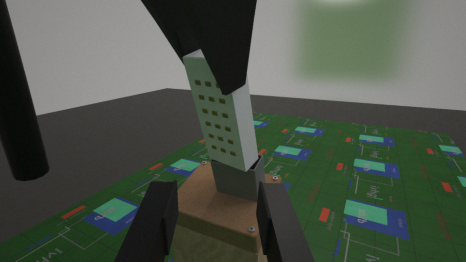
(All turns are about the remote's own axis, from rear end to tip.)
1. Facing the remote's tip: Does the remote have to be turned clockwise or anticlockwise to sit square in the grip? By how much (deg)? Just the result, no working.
19° anticlockwise
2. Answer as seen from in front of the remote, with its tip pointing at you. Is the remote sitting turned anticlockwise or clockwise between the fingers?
Clockwise
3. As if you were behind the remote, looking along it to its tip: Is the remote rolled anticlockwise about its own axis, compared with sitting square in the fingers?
Yes
